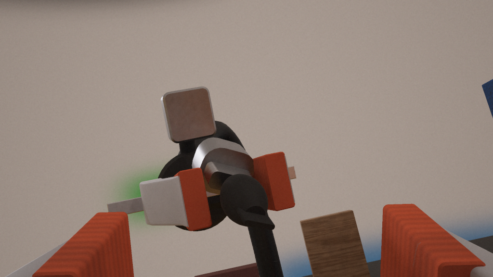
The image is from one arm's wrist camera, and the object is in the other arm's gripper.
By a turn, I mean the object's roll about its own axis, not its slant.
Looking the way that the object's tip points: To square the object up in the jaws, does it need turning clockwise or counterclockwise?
clockwise
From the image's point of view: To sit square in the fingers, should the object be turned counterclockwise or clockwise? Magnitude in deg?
26° counterclockwise
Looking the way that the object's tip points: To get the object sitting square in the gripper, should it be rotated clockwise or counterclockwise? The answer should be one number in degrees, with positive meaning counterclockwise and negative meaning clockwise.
-26
